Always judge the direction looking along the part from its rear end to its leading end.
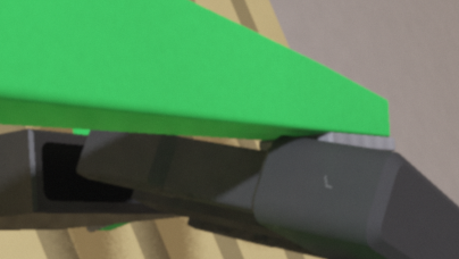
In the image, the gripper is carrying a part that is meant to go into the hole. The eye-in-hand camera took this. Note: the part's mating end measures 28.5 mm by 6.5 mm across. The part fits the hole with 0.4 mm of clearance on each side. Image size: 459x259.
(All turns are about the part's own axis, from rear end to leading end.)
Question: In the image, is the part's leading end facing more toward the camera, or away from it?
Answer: away
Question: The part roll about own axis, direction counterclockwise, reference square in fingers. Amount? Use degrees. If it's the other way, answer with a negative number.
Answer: -18.2
